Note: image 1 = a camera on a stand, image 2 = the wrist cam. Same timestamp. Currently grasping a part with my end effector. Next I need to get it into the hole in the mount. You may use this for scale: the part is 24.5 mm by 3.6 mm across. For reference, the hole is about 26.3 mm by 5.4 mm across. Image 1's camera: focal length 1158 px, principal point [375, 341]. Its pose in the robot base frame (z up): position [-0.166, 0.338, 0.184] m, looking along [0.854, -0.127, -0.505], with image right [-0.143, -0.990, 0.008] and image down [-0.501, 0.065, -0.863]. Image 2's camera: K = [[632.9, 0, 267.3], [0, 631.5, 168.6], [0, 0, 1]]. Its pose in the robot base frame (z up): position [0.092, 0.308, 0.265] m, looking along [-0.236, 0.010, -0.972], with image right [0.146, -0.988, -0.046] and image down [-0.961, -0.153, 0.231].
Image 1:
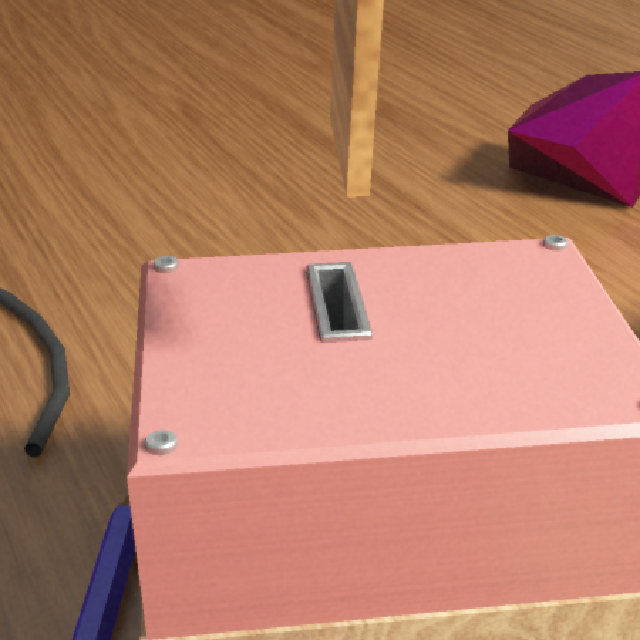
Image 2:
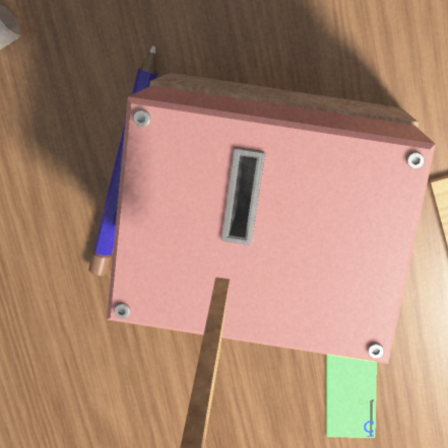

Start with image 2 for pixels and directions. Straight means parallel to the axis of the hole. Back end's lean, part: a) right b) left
a

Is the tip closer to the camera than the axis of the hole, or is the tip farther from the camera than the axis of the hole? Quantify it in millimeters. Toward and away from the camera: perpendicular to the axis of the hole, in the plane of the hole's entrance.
Farther, 21.6 mm

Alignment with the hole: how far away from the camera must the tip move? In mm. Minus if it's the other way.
-21.6

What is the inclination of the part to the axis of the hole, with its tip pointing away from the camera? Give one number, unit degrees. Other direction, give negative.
-10
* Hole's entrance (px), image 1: [337, 296]
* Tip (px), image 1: [348, 156]
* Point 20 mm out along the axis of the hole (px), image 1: [336, 202]
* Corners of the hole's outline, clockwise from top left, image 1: [317, 267], [343, 265], [359, 327], [331, 329]
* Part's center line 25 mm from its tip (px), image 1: [356, 14]
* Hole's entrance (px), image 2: [242, 197]
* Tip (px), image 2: [217, 316]
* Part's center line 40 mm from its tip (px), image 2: [195, 438]
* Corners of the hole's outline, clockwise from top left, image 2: [239, 155], [257, 158], [245, 238], [228, 236]
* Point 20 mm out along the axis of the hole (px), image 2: [236, 217]
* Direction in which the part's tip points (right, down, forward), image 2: [0.04, -0.40, 0.91]
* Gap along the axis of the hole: 37.7 mm
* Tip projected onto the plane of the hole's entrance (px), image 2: [232, 262]
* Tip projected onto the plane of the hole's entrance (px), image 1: [349, 351]
